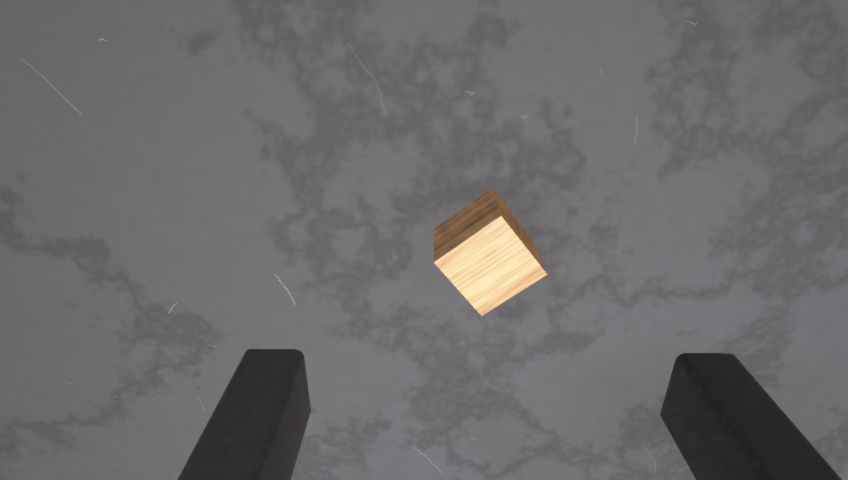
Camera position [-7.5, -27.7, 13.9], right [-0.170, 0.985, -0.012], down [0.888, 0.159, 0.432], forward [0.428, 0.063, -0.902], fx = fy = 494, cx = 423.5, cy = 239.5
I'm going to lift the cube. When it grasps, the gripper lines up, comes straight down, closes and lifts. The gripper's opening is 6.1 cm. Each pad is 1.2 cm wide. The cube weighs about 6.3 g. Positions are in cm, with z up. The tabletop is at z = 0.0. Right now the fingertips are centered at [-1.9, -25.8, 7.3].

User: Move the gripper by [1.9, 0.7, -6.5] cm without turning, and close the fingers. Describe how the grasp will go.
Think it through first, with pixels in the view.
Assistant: Open fingertips: [373, 286] and [572, 288]
Their height above the table: 0.8 cm
Way in: clear.
The fingers overlap it by 1.3 cm from their tips.
They only catch its edge, so the first finger pushes it aside.
Answer: A finger catches its edge, and pushes it aside.

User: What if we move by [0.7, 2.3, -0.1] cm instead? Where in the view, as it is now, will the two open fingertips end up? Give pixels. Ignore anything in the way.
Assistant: [431, 427] and [770, 430]

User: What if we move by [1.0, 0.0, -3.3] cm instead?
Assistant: [335, 319] and [591, 321]
